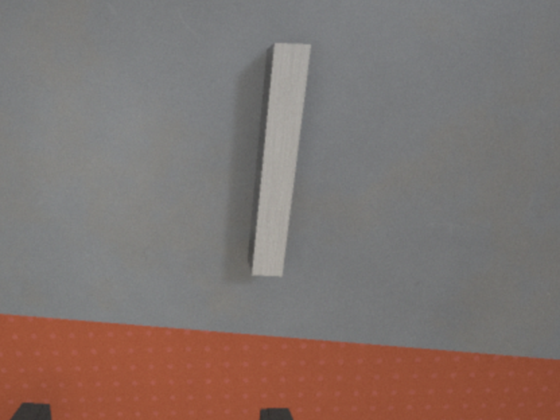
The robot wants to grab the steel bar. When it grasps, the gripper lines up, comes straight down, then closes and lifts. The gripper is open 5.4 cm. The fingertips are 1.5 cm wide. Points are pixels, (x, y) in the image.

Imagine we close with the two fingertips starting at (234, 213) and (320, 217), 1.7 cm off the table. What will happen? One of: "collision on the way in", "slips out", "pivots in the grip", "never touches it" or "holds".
holds
